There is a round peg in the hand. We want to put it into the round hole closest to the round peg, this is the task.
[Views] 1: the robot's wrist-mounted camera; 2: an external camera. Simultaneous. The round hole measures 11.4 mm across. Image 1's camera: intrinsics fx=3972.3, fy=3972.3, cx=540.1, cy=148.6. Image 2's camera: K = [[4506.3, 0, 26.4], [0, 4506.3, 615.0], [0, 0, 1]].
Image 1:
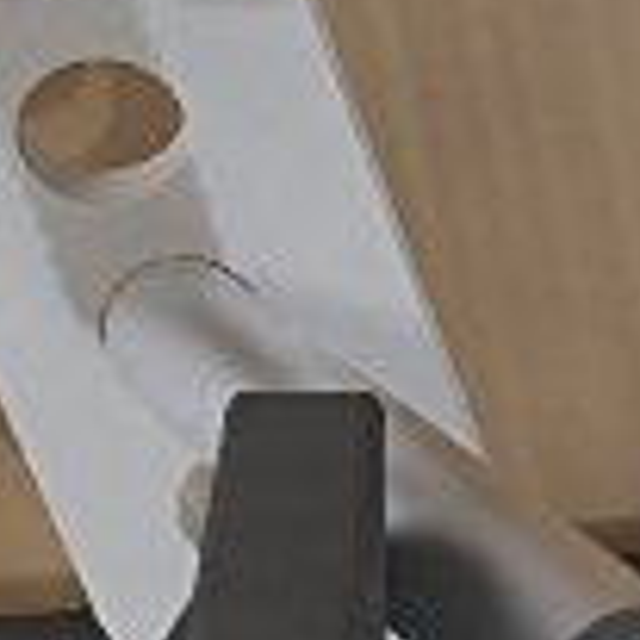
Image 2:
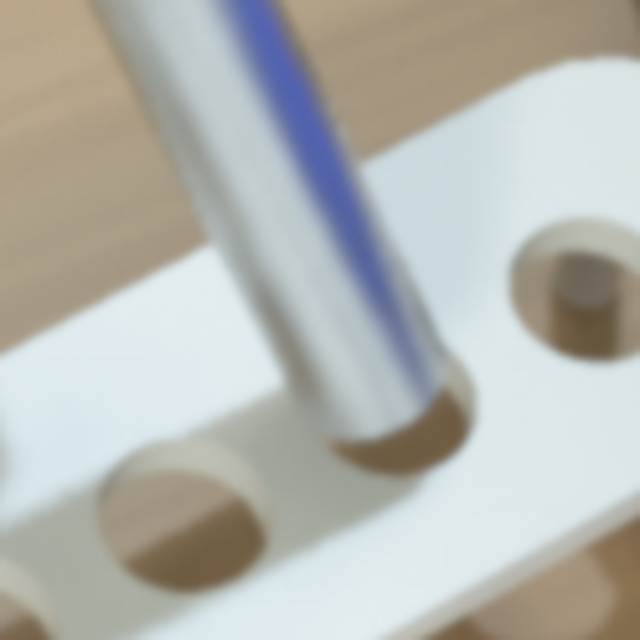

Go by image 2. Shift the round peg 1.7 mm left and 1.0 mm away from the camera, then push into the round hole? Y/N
No. That move goes the wrong way. Swing the round peg's tail end 26° right and 4° toward the camera, pivoting on its leading end. Move the round peg 1.7 mm right and 1.0 mm away from the camera. Then push it straight in.
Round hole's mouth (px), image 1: (181, 325)
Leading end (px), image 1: (179, 335)
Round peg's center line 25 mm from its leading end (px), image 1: (285, 422)
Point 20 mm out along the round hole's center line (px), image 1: (177, 502)
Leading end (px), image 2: (370, 375)
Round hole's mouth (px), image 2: (391, 400)
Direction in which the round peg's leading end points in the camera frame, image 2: [0.36, 0.58, 0.73]
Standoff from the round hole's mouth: 4.0 mm
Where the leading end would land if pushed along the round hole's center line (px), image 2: (362, 407)
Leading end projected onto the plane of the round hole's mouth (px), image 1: (180, 301)
